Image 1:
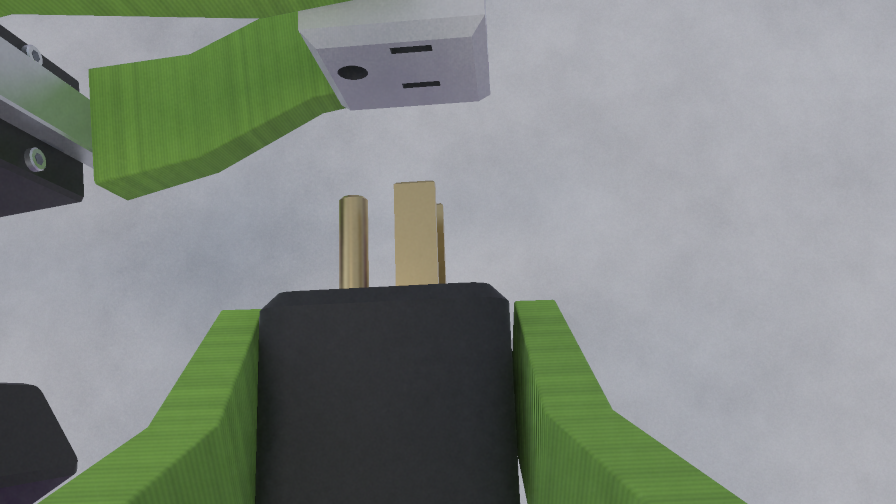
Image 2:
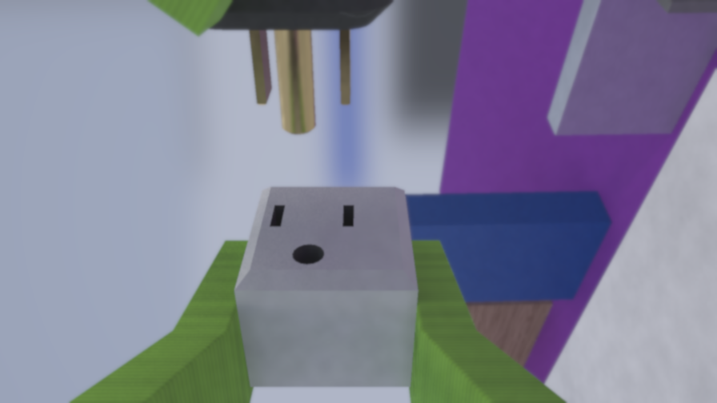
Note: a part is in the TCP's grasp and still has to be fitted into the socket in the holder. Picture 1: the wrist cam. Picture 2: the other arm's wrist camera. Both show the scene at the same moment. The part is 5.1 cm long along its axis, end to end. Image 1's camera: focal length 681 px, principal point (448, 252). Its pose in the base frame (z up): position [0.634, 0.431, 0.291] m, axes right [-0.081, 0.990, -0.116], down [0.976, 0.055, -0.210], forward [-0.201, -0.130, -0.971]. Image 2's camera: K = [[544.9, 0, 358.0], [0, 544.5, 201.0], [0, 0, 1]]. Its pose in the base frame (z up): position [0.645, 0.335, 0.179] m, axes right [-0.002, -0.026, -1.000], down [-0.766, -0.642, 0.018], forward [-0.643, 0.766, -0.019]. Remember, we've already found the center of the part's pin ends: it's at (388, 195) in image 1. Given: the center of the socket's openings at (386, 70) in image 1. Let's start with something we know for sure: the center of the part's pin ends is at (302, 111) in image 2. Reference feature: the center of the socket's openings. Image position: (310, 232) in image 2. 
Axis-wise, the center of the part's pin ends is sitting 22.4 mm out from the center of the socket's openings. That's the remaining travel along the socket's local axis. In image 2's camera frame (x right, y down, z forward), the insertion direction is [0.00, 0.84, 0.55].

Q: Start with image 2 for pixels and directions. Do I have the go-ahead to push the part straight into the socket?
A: Yes. It's lined up and straight, so guide it straight in.
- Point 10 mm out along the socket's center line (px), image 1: (387, 125)
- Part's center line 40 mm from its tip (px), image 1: (393, 450)
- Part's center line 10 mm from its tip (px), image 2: (298, 44)
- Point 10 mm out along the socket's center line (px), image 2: (308, 182)
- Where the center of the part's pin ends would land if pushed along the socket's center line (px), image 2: (309, 232)
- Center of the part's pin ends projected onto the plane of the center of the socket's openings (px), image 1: (386, 69)
